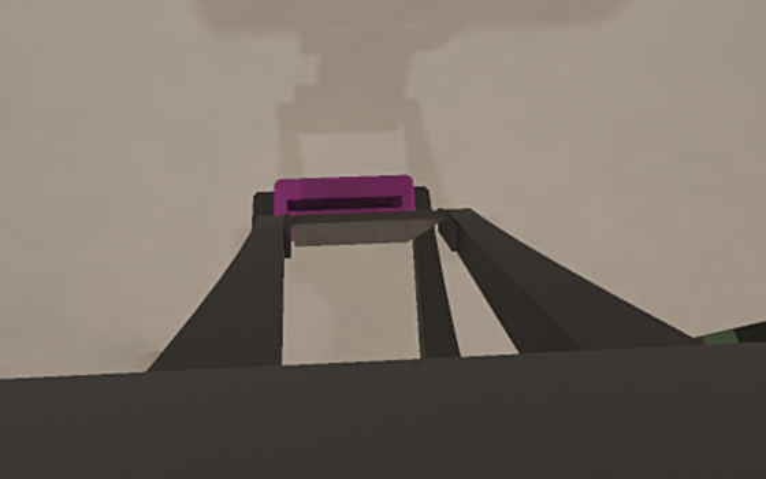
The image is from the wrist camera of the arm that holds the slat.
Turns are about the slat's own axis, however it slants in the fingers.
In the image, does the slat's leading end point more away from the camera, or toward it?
away
